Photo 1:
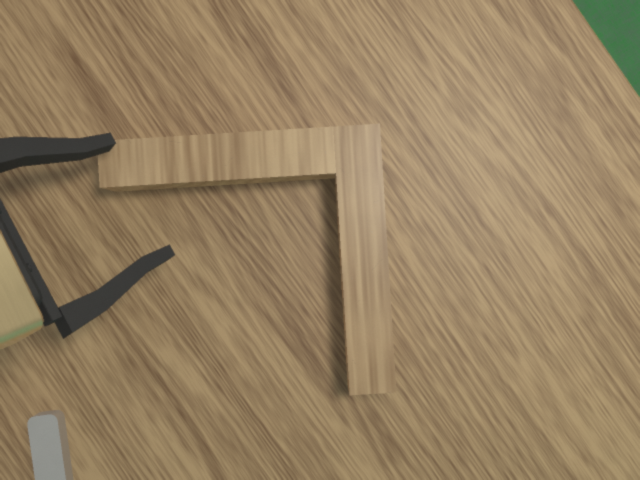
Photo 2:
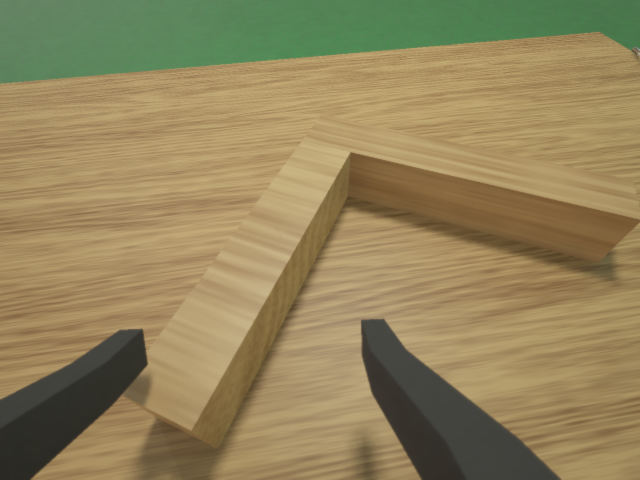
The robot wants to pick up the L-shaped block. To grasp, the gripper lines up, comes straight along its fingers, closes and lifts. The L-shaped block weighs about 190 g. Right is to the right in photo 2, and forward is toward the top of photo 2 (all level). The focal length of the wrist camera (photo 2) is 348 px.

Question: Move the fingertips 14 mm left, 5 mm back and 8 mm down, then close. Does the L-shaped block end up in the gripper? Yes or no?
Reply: No

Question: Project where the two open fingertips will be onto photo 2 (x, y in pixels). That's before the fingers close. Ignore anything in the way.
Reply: [110, 370] and [318, 361]
